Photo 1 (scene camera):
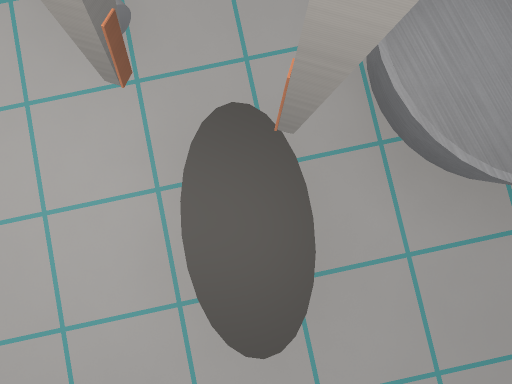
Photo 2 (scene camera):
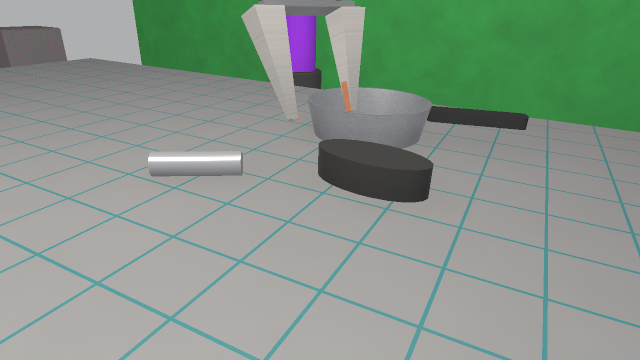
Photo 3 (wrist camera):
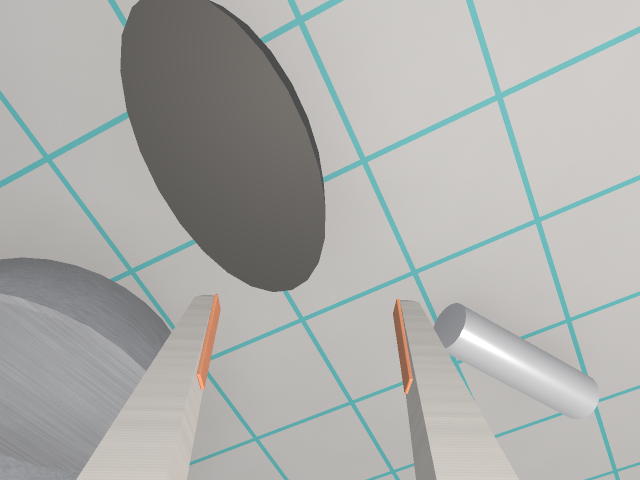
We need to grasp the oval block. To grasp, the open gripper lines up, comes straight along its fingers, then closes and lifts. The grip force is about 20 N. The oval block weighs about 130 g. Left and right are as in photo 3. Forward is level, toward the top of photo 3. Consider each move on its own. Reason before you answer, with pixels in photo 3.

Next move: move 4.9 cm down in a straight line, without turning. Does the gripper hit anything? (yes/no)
Path of the gripper's tip: (307, 303) to (309, 242)
Height above the table: 5.8 cm to 0.8 cm
After 2.8 cm, a finger hits the oval block at (233, 269).
Answer: yes

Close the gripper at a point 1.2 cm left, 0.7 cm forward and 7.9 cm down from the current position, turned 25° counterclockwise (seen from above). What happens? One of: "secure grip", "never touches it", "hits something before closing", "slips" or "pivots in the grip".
Open fingertips: (231, 224) and (338, 181)
Their height above the table: -2.2 cm
Way in: a finger hits the table at (352, 218).
Answer: hits something before closing

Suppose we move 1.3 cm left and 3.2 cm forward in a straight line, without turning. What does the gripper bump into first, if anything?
Path of the gripper's tip: (307, 303) to (263, 210)
Height above the table: 5.8 cm to 5.8 cm
Nothing is in the way.
Answer: Nothing
